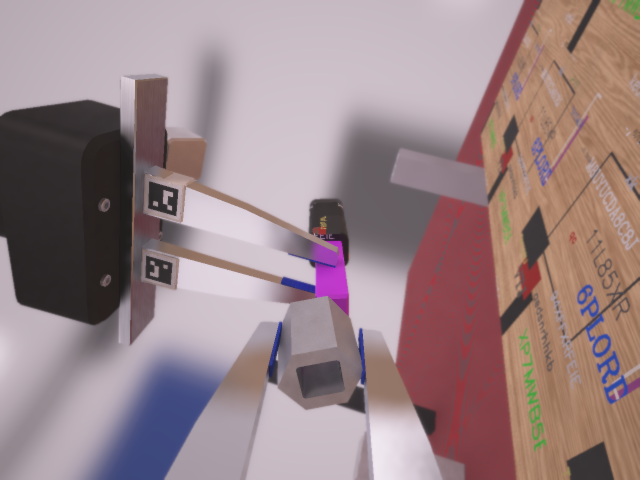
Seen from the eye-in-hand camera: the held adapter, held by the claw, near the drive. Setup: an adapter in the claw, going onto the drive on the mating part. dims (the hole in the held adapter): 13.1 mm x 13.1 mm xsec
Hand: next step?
Swing the adapter's back end 4° left, pivoting on its leading end. Turn it 7° clockwise, as seen from its back end. Shift the adapter 7 mm right and 1 mm toward the camera. Then slide it straight on.
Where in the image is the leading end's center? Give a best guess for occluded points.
(314, 324)
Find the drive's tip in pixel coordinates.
(332, 310)
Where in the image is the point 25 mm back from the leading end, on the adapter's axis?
(320, 377)
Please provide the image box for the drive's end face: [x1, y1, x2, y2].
[318, 298, 346, 321]
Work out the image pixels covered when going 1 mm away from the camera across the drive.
2.2
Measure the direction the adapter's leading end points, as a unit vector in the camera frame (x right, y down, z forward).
[-0.09, -0.43, 0.90]
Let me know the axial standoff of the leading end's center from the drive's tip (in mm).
7 mm
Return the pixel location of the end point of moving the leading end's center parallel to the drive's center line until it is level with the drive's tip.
(314, 312)
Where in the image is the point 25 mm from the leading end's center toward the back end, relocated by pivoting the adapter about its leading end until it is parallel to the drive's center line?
(314, 377)
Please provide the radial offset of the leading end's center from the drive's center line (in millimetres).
7 mm
